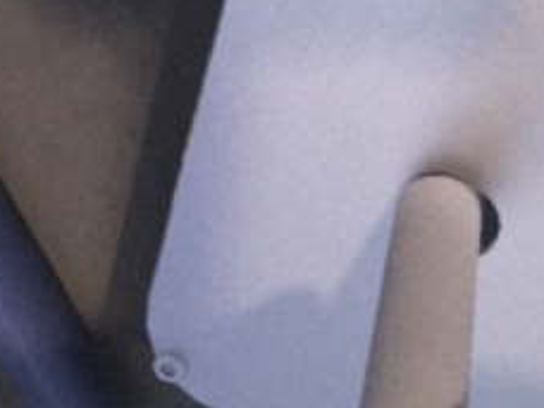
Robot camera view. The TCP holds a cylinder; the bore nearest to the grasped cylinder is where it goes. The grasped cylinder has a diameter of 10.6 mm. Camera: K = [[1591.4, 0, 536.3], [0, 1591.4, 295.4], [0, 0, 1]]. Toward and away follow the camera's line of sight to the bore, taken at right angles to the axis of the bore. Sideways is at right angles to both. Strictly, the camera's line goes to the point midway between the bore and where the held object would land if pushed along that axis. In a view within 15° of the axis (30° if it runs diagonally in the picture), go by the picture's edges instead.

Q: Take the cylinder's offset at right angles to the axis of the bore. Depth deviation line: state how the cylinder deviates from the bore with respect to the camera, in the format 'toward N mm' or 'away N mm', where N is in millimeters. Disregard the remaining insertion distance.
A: toward 1.8 mm

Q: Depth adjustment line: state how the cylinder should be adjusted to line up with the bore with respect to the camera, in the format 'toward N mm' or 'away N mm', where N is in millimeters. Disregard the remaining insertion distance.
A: away 1.8 mm

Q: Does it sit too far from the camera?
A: No.

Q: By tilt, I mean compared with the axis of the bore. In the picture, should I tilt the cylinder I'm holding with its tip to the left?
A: No

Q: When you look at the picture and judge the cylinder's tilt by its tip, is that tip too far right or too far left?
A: The tip is too far left.

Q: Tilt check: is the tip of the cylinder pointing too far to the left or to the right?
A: left

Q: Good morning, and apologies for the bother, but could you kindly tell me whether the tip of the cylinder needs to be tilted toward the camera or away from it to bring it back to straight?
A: Toward

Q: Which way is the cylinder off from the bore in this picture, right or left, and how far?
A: Left, 2.7 mm
